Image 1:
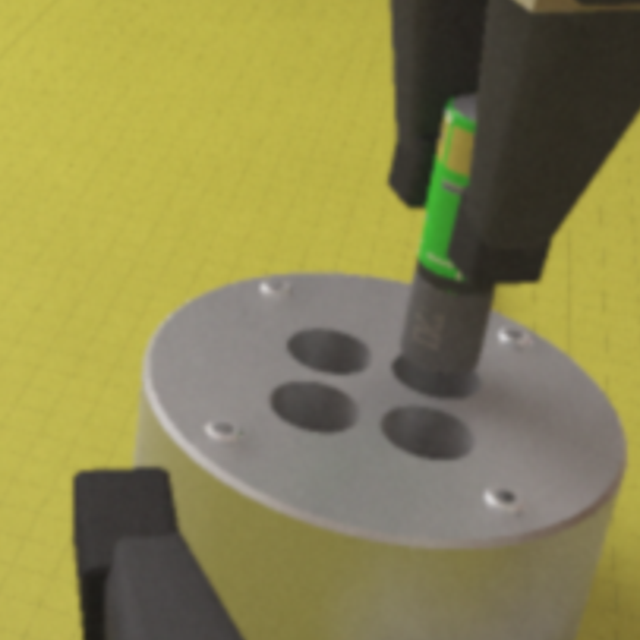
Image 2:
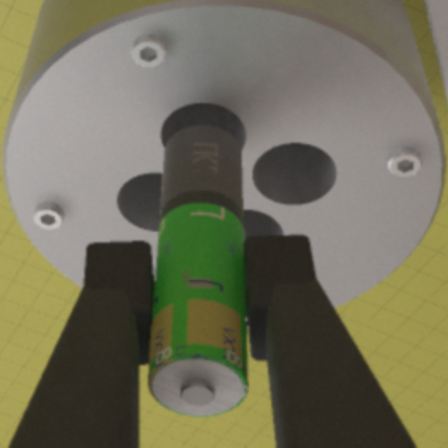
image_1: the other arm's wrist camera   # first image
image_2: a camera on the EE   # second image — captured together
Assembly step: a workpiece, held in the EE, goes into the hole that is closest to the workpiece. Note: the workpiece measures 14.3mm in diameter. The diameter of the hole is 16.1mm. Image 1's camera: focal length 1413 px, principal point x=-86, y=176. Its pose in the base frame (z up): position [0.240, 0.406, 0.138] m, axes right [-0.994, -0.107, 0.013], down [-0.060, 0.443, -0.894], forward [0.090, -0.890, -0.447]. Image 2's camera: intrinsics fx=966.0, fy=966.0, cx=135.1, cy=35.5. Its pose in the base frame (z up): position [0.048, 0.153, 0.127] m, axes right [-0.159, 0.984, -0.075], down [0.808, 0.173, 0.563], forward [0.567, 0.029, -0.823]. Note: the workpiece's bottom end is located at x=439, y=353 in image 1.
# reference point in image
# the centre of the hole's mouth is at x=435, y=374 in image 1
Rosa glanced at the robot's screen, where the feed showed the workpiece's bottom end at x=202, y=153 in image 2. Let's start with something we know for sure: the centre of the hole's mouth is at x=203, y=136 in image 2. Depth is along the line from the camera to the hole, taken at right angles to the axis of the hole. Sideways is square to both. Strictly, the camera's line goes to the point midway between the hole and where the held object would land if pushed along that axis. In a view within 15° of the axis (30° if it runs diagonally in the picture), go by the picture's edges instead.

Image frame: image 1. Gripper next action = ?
It's lined up and straight, so guide it straight in.
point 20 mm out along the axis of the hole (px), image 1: x=455, y=283
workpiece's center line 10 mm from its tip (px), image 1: x=448, y=308
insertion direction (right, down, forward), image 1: [-0.01, 0.89, 0.45]
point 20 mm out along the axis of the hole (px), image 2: x=201, y=212
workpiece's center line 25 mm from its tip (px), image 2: x=200, y=255
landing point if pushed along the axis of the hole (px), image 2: x=203, y=137
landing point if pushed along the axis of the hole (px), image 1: x=434, y=374
